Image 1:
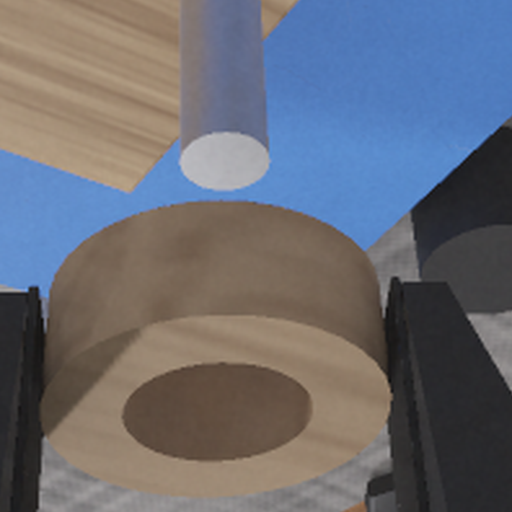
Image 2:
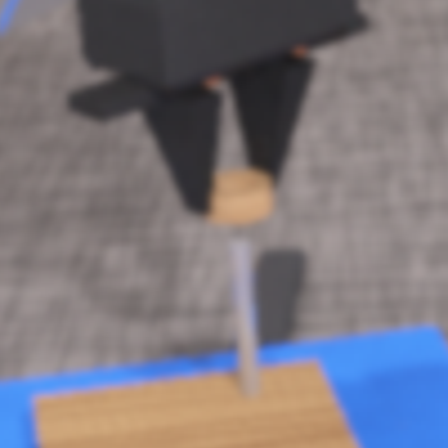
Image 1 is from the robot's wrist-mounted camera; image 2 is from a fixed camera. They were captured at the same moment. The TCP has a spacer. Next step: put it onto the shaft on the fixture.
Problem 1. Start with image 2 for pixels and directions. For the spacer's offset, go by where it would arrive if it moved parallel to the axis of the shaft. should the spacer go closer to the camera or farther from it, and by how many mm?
farther from the camera, 1.3 mm
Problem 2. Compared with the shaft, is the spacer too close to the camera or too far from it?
Too close
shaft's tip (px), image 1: [225, 162]
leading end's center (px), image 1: [217, 299]
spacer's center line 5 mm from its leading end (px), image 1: [218, 361]
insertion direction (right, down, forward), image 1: [-0.11, -0.74, 0.66]
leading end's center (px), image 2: [236, 210]
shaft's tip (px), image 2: [239, 243]
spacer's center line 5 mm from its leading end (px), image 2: [235, 196]
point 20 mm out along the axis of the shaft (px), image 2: [234, 184]
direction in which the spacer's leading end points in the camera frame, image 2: [0.13, 0.90, 0.42]
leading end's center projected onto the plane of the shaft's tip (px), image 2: [239, 244]
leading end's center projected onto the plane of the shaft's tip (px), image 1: [214, 171]
